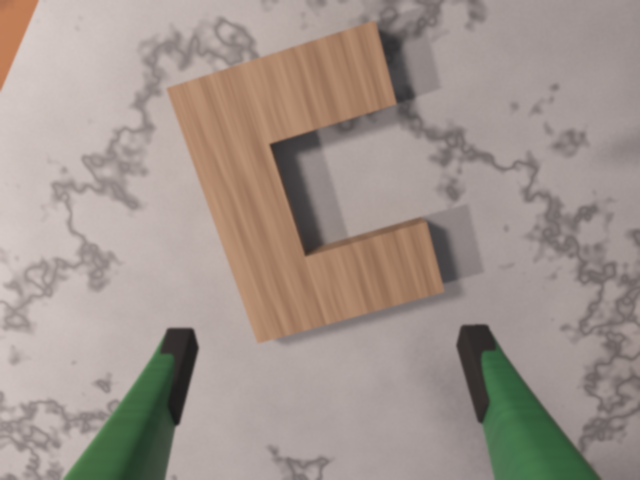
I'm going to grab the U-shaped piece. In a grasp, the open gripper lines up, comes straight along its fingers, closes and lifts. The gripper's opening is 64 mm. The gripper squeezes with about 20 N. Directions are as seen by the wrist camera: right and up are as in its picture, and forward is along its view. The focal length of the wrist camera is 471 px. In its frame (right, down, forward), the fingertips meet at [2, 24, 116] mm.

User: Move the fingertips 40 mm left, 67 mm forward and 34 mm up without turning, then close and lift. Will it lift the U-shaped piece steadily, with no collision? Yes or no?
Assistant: Yes

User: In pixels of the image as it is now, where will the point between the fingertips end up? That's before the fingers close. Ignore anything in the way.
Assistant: [221, 214]

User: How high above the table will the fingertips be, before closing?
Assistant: 7 mm
